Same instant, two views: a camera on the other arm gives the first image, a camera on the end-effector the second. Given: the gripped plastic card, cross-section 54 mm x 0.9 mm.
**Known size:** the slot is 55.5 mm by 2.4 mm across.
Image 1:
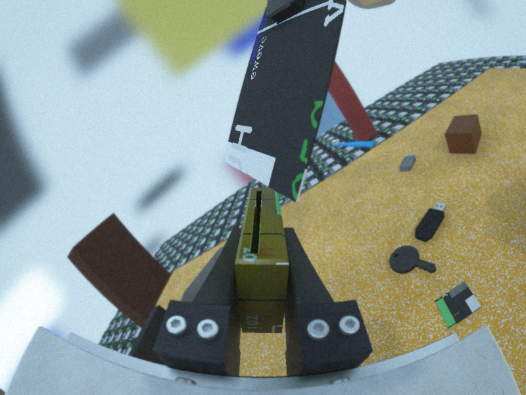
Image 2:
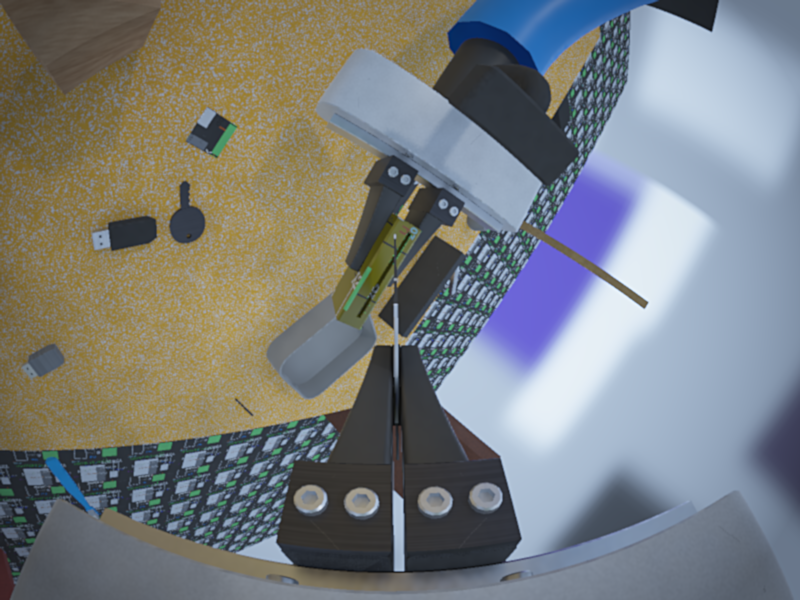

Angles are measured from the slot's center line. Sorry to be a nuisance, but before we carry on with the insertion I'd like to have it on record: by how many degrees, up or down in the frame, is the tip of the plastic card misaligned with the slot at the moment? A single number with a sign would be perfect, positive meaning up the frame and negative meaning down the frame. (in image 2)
-3°
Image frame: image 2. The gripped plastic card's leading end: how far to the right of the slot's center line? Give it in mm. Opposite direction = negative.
3
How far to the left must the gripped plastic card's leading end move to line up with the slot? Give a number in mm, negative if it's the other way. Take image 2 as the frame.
3
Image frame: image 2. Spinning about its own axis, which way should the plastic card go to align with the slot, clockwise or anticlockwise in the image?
It should go clockwise.
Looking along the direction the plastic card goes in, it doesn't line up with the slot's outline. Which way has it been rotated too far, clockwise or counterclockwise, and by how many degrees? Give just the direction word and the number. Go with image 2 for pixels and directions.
counterclockwise 33
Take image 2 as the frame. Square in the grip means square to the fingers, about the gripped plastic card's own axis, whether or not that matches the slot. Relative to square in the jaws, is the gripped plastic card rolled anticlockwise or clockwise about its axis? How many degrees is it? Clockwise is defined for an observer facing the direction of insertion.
0°
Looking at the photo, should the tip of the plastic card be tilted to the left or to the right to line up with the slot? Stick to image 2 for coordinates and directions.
To the left.
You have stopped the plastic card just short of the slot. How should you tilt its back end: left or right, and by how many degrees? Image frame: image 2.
Right, 15°
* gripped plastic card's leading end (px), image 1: [250, 176]
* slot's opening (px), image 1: [257, 213]
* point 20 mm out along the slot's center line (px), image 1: [257, 165]
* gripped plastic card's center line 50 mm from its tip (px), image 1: [282, 53]
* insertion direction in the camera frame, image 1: [0.00, 0.93, 0.36]
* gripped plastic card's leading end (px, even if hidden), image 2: [395, 287]
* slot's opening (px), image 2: [383, 276]
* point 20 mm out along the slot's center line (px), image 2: [392, 290]
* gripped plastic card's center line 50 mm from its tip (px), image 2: [396, 334]
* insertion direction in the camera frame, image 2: [-0.27, -0.41, 0.87]
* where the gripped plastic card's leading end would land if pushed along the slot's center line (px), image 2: [388, 276]
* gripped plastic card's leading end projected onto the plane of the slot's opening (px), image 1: [251, 214]
